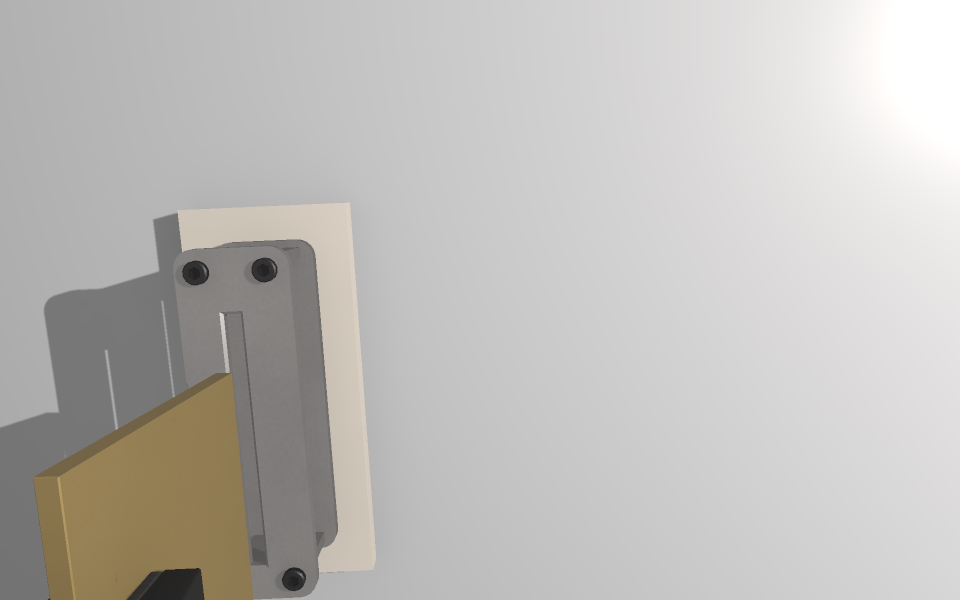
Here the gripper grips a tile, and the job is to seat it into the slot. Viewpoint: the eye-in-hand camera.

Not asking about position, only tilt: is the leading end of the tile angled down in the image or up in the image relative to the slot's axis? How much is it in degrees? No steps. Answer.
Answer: Down, 1°
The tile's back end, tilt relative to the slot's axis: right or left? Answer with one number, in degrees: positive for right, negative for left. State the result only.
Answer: -2
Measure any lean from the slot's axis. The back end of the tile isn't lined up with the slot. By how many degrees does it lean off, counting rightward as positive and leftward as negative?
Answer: -2°
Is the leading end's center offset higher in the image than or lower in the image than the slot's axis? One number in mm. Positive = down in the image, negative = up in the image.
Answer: +11.7
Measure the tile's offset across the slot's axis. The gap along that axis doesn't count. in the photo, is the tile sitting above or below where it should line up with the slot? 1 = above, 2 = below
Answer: 2
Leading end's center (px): [237, 507]
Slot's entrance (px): [244, 444]
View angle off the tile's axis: 31°
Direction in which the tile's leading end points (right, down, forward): [0.02, -0.14, 0.99]
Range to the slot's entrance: 17.7 cm
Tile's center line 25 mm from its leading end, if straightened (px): [192, 564]
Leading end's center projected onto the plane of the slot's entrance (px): [250, 489]
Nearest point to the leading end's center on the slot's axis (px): [230, 459]
